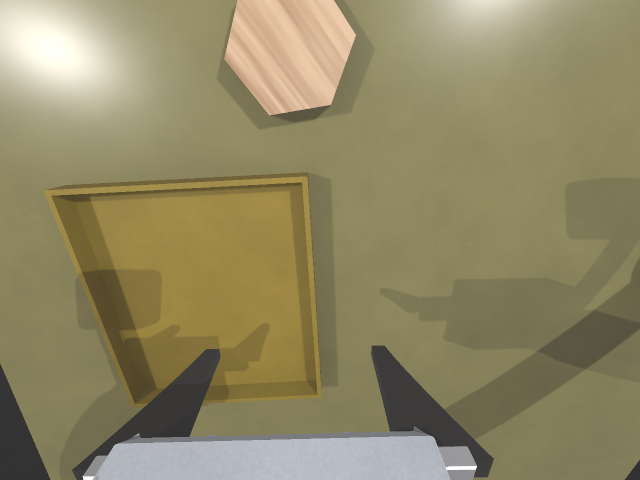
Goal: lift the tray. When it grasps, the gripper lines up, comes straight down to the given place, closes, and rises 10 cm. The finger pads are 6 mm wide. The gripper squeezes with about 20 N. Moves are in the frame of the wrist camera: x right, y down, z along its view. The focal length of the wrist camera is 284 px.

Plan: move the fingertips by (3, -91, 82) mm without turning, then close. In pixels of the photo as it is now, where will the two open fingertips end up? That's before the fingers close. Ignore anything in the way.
(262, 187) and (355, 186)

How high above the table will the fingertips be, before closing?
7 mm

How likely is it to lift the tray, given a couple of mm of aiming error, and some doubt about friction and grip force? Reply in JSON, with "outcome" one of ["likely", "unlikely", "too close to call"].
{"outcome": "likely"}

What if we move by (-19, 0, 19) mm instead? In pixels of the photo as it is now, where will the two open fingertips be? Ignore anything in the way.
(197, 338) and (329, 335)

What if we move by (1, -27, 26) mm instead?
(239, 284) and (365, 282)

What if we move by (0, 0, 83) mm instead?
(258, 308) and (351, 307)

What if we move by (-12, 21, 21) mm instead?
(210, 377) and (341, 374)
